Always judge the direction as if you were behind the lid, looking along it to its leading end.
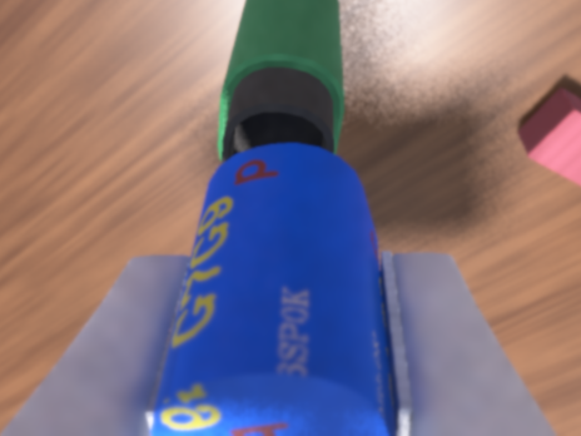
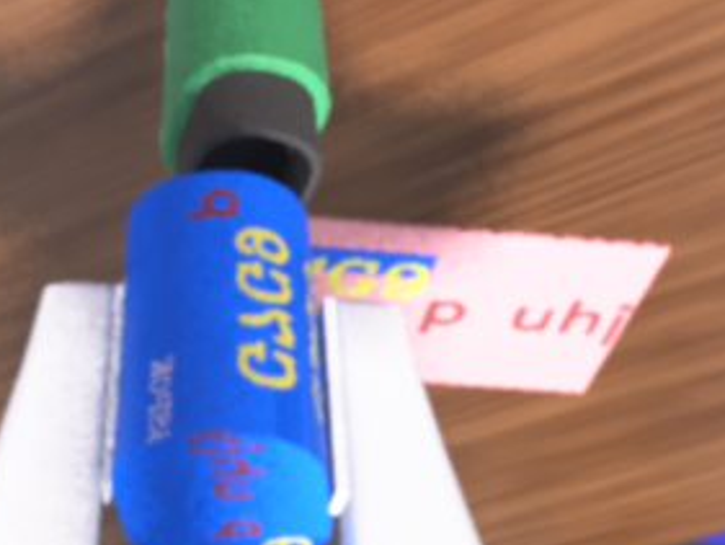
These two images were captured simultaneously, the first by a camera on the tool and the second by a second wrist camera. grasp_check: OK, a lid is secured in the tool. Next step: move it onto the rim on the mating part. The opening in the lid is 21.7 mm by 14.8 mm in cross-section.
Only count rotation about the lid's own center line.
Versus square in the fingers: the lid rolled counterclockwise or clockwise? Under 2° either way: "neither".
counterclockwise
